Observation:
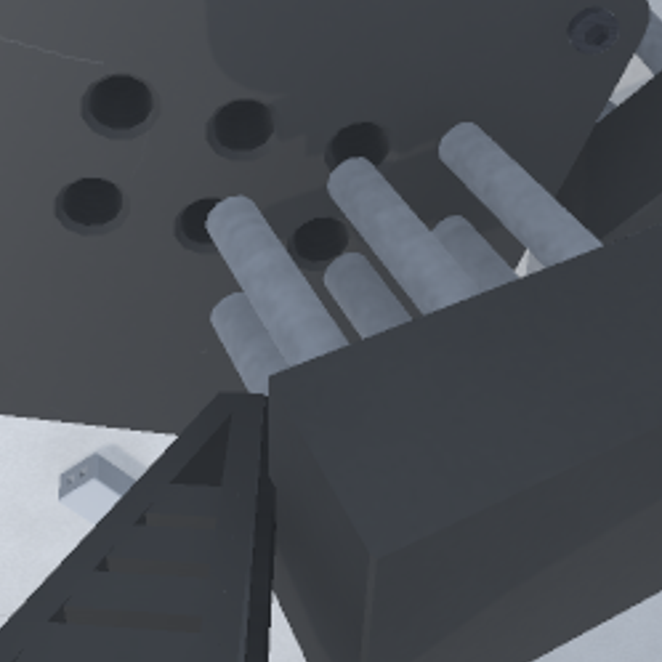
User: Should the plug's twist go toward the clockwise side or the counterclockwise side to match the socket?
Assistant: clockwise

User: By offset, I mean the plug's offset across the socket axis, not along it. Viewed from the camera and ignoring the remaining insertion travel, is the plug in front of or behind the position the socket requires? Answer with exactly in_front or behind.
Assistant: behind

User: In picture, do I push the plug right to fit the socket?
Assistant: No

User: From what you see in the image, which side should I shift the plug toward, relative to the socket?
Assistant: The left

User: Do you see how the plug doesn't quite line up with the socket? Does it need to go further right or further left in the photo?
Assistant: It needs to go further left.

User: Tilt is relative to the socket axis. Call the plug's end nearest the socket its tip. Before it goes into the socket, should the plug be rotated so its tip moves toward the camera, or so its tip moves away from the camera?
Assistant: It should be rotated so its tip moves away from the camera.

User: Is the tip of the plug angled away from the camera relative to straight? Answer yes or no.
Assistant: no

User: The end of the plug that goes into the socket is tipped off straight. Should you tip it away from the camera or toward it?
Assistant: away

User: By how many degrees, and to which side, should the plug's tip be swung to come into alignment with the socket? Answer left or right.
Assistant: 17.5 degrees, right

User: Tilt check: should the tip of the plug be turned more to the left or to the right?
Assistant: right

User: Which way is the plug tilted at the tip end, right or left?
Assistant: Left
